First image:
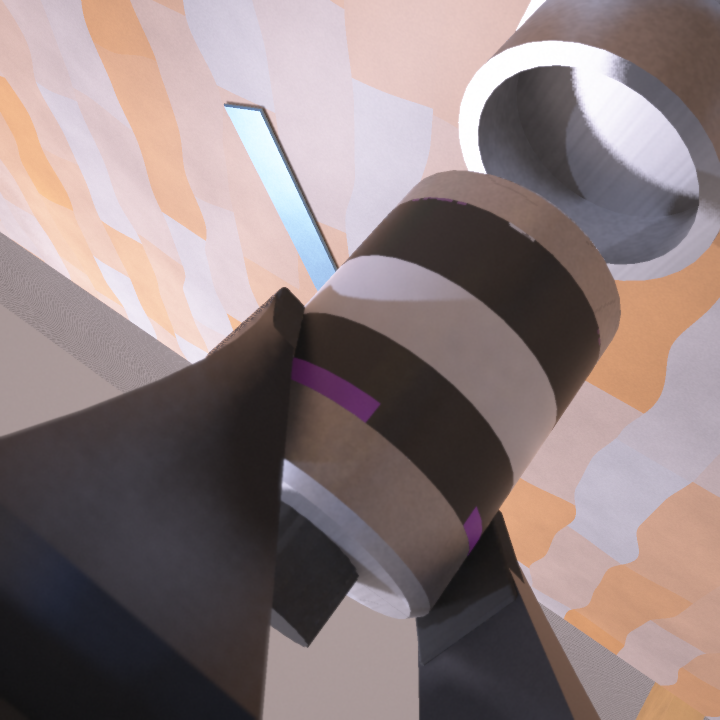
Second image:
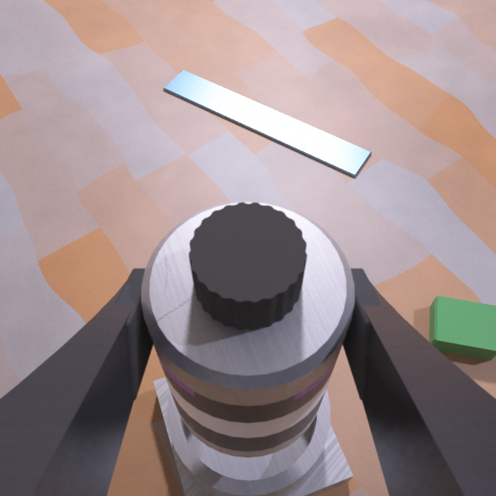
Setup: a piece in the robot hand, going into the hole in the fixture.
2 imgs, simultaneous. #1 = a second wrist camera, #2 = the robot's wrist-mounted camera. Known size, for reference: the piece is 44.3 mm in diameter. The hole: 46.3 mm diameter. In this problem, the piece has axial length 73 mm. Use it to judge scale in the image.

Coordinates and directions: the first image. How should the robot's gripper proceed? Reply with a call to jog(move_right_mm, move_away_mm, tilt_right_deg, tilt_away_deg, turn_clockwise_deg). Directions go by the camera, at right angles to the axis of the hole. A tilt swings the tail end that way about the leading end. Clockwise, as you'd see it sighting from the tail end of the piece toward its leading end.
jog(-0.3, 0.1, 0, 0, 0)
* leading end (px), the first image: (509, 265)
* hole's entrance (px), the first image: (580, 173)
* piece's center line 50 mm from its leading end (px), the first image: (343, 476)
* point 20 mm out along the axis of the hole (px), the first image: (527, 240)
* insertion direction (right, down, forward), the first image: [0.59, -0.70, 0.39]
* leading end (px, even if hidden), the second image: (248, 381)
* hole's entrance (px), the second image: (248, 407)
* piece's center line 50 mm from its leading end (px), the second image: (247, 305)
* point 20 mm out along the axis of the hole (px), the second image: (248, 387)
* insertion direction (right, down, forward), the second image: [0.00, 0.54, 0.84]
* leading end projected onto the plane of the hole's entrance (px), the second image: (248, 408)
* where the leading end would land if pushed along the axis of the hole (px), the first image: (581, 173)
